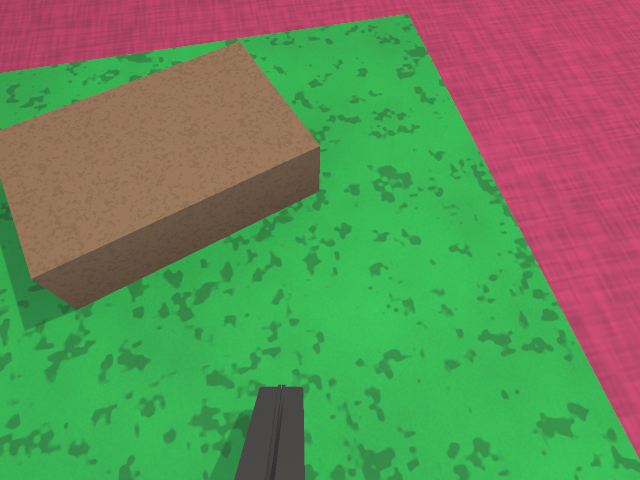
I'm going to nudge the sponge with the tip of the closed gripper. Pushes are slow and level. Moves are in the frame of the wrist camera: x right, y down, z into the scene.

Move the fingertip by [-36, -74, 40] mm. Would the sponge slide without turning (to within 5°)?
No.
